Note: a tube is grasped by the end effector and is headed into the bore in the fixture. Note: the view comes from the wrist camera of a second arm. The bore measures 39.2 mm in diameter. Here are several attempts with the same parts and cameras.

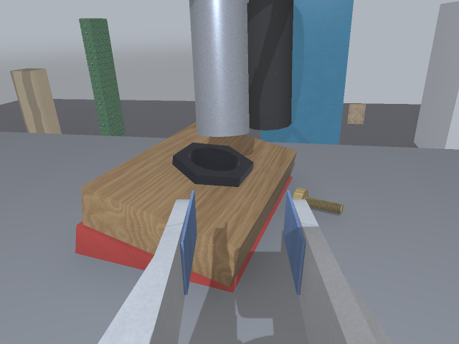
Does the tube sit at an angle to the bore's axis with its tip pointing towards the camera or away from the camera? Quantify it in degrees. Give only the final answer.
towards, 13°
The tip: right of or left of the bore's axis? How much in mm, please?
right, 3.2 mm
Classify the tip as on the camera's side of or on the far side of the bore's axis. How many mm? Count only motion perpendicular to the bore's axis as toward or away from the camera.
far side, 2.5 mm
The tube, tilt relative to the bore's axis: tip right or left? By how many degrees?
right, 12°
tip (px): (223, 132)
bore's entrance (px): (214, 158)
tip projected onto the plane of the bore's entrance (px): (218, 157)

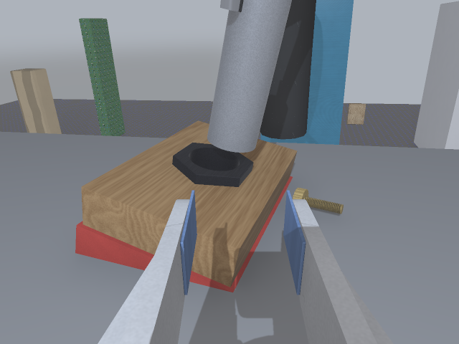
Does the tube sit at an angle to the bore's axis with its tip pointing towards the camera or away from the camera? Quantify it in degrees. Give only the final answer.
0°
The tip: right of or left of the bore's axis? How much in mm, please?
right, 10.7 mm
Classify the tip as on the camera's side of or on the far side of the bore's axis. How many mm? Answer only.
far side, 13.3 mm
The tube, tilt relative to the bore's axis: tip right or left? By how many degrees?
left, 1°
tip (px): (231, 141)
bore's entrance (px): (214, 158)
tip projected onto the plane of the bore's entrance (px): (229, 153)

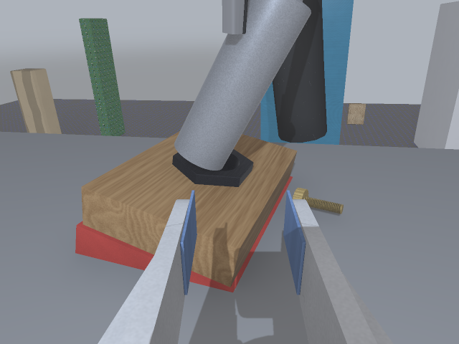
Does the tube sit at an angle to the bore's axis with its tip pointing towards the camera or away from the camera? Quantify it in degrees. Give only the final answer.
towards, 2°
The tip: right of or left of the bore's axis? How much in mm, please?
left, 11.7 mm
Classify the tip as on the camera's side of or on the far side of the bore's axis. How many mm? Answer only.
camera's side, 11.9 mm
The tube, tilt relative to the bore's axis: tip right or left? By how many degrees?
left, 18°
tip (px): (199, 154)
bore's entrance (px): (214, 158)
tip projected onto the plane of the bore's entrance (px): (198, 163)

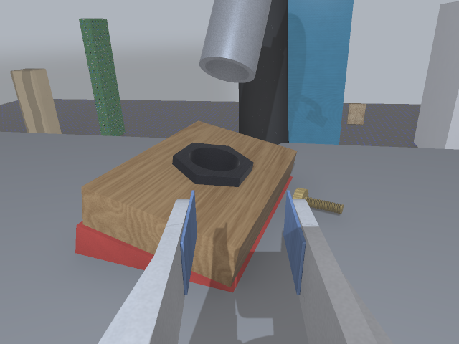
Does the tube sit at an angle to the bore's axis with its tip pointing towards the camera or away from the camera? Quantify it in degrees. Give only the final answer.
towards, 33°
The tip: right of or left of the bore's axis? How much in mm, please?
left, 1.3 mm
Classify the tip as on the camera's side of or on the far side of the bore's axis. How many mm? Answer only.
far side, 2.5 mm
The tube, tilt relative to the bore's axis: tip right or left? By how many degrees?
left, 3°
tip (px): (227, 70)
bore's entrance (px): (214, 158)
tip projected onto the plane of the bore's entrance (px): (213, 156)

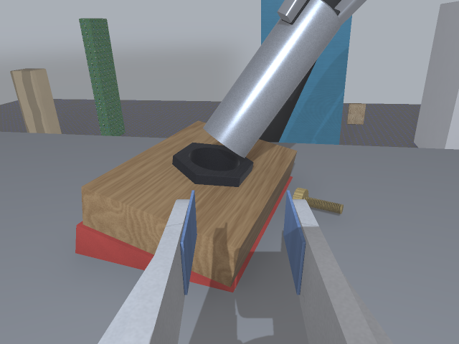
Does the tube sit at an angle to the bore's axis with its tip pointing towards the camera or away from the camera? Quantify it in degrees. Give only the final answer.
towards, 18°
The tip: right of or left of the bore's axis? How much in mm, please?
right, 5.1 mm
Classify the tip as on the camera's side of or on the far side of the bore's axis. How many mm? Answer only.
far side, 3.6 mm
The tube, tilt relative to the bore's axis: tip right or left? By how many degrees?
left, 26°
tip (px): (224, 142)
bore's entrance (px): (214, 158)
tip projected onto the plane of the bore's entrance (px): (221, 157)

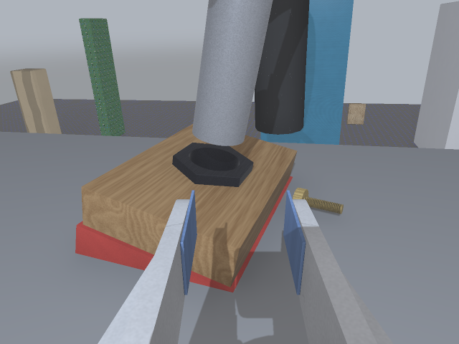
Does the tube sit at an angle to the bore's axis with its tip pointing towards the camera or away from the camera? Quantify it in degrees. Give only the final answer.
0°
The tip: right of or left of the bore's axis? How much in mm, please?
0.0 mm
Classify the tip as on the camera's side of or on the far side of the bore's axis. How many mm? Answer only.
0.0 mm
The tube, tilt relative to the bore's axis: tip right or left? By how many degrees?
0°
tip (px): (218, 134)
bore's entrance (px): (214, 158)
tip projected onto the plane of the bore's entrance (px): (214, 158)
